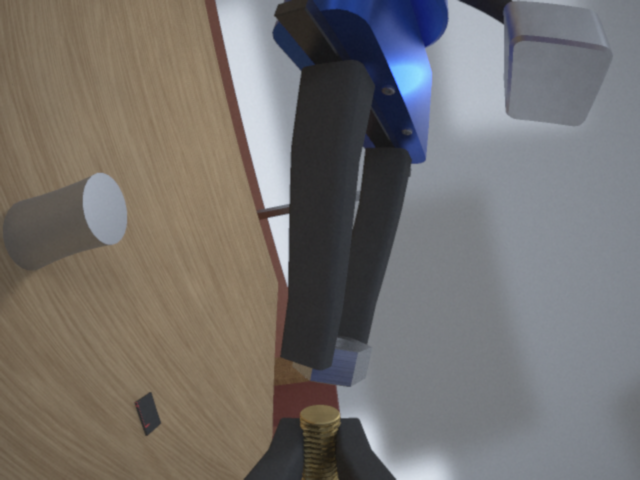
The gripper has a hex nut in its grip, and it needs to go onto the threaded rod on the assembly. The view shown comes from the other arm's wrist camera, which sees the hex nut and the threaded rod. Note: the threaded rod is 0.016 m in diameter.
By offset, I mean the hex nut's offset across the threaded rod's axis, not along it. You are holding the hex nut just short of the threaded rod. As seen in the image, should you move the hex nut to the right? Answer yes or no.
No

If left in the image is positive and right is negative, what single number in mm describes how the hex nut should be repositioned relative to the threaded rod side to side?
+3.4 mm

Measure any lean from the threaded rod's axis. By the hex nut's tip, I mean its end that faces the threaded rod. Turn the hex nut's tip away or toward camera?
away

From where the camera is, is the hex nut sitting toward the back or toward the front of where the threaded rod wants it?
back

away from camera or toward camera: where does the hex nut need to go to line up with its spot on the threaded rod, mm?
toward camera, 8.4 mm

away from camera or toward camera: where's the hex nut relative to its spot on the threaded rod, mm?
away from camera, 8.4 mm

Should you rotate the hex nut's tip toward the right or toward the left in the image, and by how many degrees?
Toward the right, 10°

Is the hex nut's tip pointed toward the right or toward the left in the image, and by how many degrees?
Toward the left, 10°

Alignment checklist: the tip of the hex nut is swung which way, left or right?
left
